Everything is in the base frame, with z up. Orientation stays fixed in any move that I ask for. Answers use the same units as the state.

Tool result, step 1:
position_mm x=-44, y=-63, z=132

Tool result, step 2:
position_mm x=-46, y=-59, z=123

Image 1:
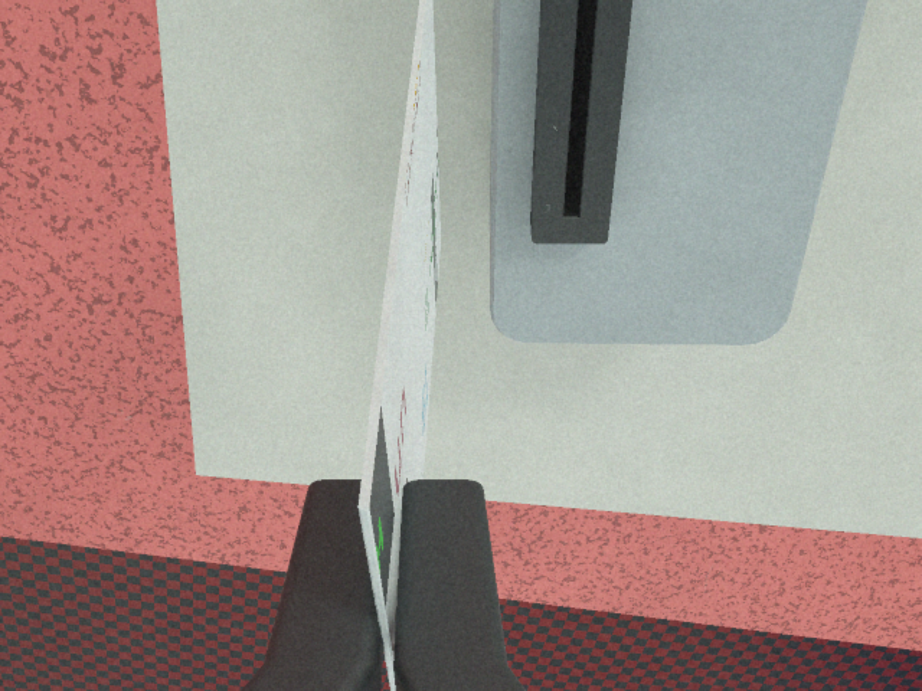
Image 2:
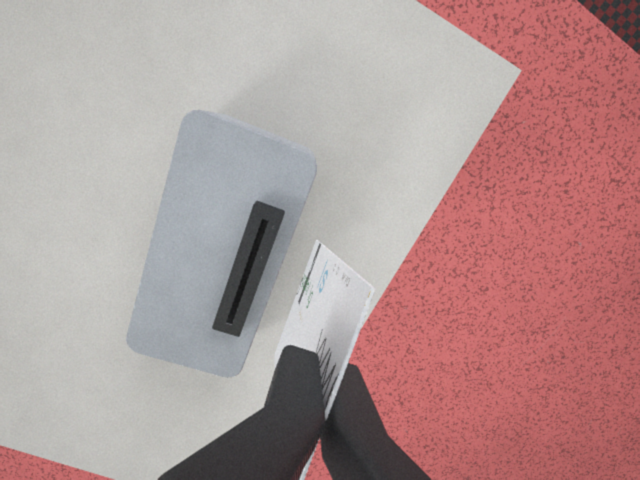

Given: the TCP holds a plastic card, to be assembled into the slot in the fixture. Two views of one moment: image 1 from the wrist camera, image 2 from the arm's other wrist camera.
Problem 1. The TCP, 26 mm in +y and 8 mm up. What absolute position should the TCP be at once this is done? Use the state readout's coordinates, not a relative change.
x=-46, y=-33, z=131
